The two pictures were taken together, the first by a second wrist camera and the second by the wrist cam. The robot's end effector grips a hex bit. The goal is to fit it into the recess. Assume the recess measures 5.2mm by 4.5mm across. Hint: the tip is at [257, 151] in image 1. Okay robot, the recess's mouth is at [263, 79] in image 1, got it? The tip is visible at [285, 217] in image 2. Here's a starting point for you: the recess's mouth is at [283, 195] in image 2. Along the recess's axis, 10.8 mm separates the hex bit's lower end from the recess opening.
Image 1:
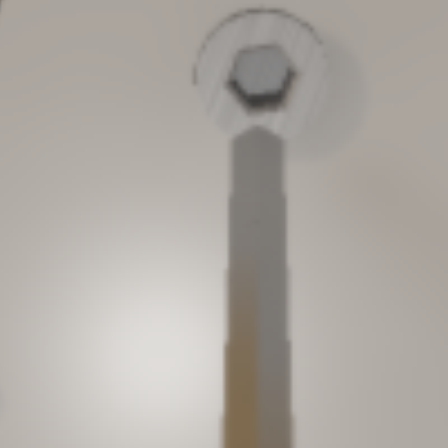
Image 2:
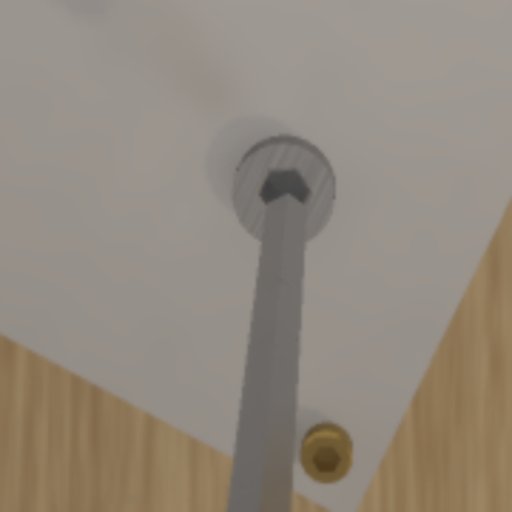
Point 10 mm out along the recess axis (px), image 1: [270, 105]
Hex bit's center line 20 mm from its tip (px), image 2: [277, 311]
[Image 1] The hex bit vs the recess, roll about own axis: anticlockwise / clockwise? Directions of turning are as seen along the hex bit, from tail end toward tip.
Anticlockwise
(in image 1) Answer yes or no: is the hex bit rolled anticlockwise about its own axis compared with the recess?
Yes
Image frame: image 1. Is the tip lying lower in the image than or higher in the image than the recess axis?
Lower
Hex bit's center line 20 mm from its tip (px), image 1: [257, 254]
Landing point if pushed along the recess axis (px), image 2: [295, 164]
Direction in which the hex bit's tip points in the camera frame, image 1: [0.00, -0.45, 0.89]
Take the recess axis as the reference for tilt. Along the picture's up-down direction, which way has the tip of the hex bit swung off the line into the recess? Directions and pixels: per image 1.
Upward
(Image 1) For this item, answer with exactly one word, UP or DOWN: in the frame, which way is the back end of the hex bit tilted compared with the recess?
DOWN
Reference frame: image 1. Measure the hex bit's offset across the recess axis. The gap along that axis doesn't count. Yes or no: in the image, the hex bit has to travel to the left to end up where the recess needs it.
No
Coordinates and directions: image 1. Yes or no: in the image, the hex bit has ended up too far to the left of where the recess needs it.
Yes
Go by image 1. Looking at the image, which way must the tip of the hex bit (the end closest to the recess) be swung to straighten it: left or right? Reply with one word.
left
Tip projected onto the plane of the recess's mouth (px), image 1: [250, 120]
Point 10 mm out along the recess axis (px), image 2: [273, 246]
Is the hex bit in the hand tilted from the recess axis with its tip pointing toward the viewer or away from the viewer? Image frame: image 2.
Away
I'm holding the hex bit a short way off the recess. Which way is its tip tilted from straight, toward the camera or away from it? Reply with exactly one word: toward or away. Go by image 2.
away
